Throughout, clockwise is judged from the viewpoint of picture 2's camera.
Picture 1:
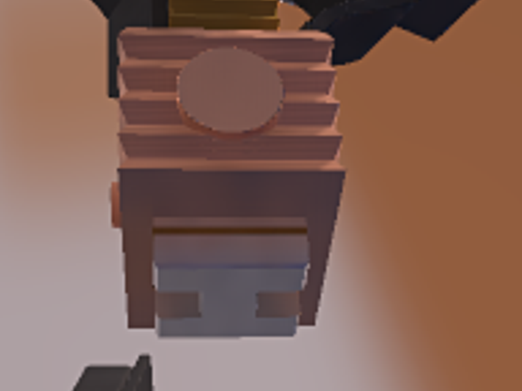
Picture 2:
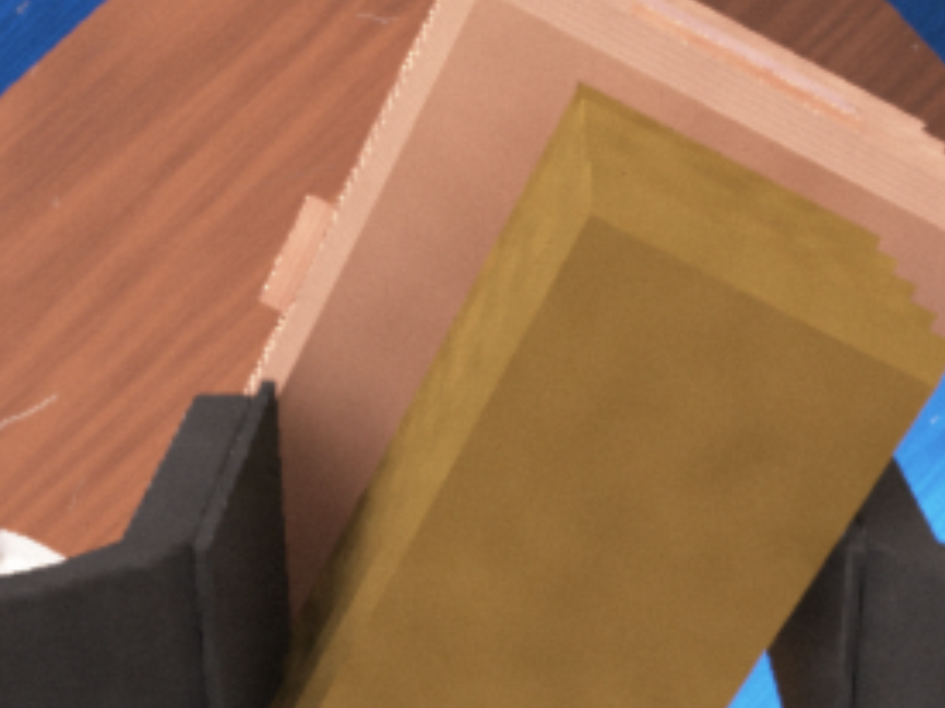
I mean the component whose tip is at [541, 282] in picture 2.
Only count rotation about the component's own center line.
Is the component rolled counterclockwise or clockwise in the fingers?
clockwise

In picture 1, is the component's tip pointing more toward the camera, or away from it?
toward
